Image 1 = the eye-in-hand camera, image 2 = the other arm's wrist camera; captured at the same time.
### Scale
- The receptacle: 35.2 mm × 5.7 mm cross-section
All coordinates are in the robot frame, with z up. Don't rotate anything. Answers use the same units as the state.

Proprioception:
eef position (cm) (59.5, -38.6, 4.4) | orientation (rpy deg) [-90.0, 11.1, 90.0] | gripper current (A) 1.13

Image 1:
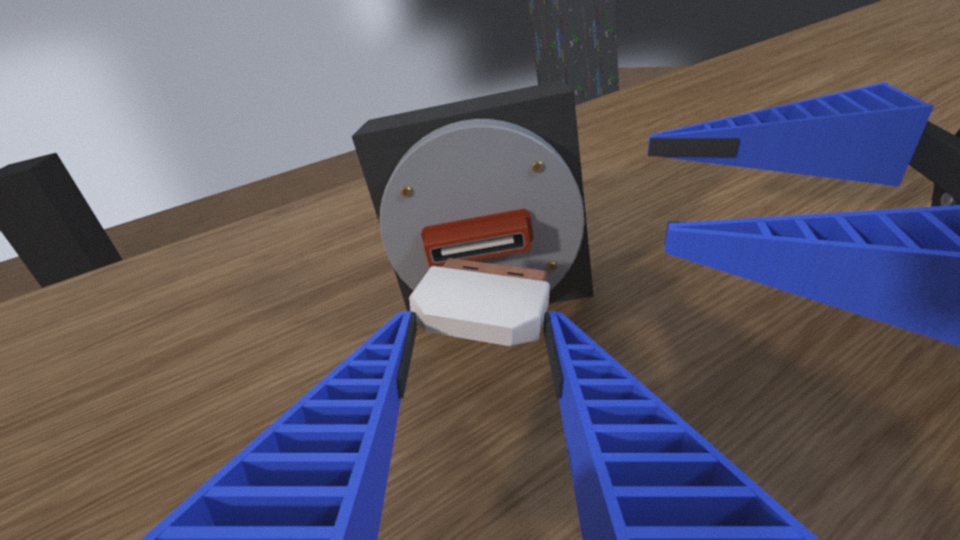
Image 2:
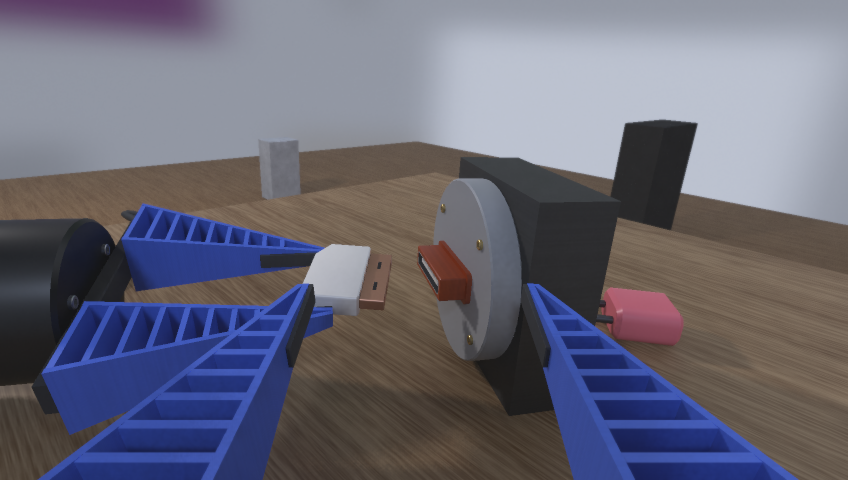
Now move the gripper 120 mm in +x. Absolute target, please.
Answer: (71.5, -38.6, 4.4)
